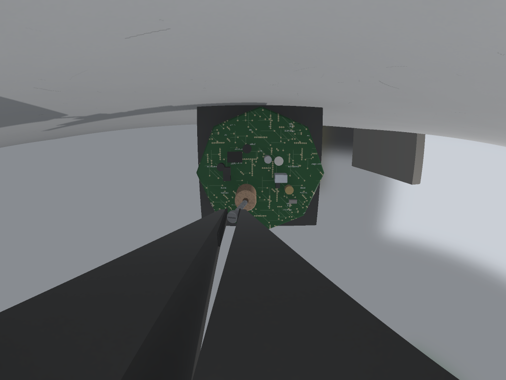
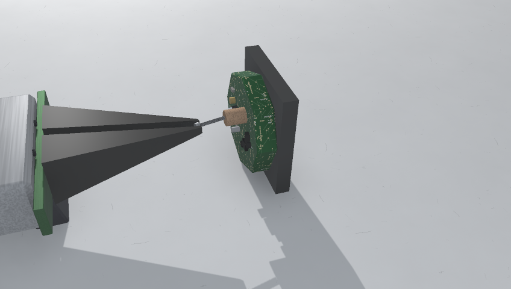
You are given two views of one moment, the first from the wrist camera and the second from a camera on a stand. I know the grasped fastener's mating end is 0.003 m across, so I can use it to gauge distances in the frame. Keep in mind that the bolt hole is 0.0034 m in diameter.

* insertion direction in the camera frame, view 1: [0.00, -0.26, 0.97]
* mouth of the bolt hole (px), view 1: (245, 201)
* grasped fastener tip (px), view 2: (224, 117)
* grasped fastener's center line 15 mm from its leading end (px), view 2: (206, 123)
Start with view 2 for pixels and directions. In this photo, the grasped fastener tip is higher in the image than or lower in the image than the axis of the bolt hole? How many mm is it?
0 mm
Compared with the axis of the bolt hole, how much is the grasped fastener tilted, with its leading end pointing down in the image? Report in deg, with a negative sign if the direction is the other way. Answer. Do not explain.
-8
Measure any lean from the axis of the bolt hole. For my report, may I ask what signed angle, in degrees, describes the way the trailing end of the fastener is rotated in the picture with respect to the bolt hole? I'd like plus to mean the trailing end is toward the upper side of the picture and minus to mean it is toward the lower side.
-8°
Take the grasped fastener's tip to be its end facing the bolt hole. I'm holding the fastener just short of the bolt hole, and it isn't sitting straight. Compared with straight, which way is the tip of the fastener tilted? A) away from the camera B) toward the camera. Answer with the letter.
A
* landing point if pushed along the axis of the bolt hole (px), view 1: (245, 202)
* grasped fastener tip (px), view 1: (245, 202)
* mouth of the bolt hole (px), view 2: (224, 118)
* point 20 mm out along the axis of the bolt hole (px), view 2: (199, 122)
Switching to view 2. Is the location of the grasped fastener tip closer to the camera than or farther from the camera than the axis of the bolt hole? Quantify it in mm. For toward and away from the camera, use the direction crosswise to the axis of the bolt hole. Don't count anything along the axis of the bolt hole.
closer, 1 mm
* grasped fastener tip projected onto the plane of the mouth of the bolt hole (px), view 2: (224, 117)
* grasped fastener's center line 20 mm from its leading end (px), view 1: (234, 214)
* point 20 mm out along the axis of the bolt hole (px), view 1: (244, 213)
